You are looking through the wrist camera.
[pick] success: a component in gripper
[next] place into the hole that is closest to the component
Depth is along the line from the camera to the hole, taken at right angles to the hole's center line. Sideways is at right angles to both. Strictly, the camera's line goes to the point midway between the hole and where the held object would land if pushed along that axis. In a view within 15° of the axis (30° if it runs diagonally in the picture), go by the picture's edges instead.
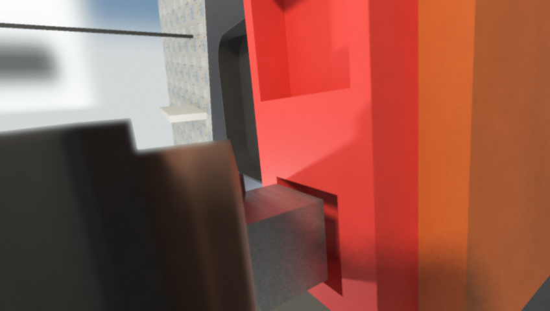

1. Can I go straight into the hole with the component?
Yes. It's lined up and straight, so slide it straight in.
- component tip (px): [300, 226]
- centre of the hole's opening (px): [305, 229]
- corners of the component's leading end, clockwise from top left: [278, 185], [323, 200], [327, 275], [283, 245]
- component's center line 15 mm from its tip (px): [268, 238]
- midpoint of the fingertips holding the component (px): [241, 233]
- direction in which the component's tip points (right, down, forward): [0.85, -0.16, 0.51]
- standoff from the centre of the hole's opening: 1.1 mm
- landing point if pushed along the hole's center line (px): [303, 225]
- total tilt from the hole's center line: 0.3 degrees
